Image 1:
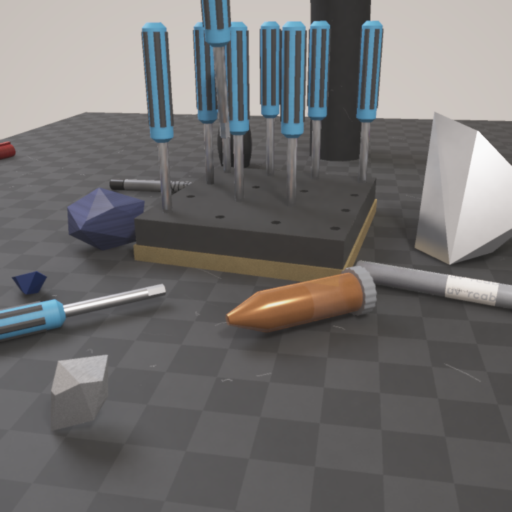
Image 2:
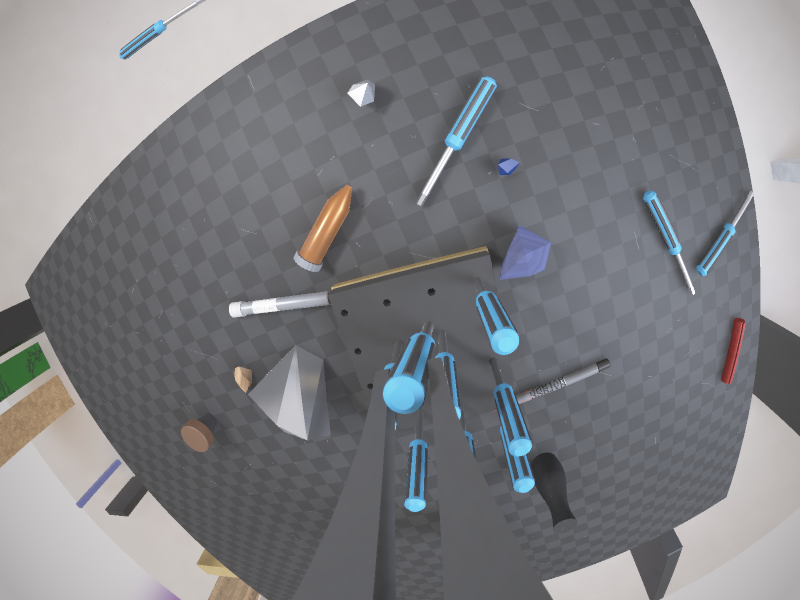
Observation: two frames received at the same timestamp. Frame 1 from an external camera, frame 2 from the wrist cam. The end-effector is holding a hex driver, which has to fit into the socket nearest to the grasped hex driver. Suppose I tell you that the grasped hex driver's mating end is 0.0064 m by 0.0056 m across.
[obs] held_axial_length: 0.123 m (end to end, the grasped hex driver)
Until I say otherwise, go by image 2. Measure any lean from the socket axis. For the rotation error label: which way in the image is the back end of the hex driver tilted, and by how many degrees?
Left, 4.2°
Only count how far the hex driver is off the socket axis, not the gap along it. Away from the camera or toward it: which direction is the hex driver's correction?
Toward the camera.
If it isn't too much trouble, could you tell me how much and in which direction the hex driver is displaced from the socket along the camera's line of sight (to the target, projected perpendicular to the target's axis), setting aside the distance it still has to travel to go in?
6.1 mm away from the camera
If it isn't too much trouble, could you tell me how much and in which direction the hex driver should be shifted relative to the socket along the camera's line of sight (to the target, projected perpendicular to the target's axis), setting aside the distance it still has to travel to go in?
6.1 mm toward the camera
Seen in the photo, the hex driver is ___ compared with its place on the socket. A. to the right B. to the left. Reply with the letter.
B
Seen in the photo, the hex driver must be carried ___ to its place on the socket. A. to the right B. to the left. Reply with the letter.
A
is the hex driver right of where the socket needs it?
no
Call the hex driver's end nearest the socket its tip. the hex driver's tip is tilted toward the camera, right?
no
